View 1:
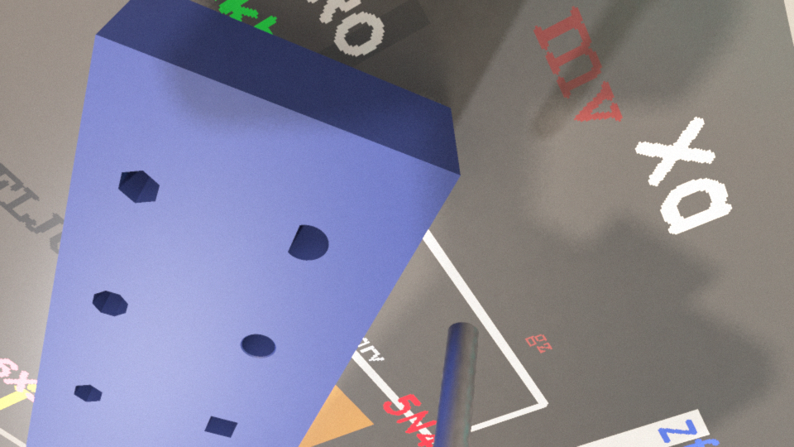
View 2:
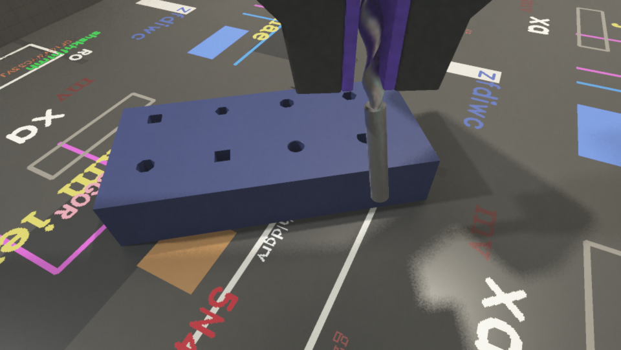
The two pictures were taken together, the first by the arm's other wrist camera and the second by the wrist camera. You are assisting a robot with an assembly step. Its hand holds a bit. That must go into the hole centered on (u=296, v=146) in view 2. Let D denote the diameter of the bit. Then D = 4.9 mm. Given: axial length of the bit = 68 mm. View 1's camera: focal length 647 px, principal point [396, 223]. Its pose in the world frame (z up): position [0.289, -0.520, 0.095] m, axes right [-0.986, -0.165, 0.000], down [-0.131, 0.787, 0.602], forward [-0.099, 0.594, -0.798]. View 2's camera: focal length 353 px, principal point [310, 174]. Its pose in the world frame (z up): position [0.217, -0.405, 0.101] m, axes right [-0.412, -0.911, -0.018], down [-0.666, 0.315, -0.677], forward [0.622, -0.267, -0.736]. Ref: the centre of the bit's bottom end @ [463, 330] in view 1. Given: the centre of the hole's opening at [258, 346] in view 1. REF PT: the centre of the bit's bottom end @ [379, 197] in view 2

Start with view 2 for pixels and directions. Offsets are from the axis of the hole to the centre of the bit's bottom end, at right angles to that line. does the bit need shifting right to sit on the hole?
no
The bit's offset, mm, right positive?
26.3 mm
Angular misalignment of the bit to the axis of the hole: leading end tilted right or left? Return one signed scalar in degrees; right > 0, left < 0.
+9
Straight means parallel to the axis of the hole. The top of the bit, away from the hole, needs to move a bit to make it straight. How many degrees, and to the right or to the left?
9° to the right
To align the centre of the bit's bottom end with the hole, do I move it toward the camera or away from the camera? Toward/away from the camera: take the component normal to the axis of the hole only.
Away
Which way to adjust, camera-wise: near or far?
Far.
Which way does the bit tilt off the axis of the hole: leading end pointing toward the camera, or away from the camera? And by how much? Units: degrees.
Toward, 4 deg
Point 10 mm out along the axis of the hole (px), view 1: [247, 394]
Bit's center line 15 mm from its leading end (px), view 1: [455, 412]
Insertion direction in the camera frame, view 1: [0.00, -0.60, 0.80]
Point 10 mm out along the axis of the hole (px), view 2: [294, 122]
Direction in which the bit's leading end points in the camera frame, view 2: [0.17, 0.73, 0.66]
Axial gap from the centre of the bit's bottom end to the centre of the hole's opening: 2.6 mm
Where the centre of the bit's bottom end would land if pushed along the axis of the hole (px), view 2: [378, 203]
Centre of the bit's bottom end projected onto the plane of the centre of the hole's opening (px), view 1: [462, 318]
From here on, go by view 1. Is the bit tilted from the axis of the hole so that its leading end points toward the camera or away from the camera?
Toward
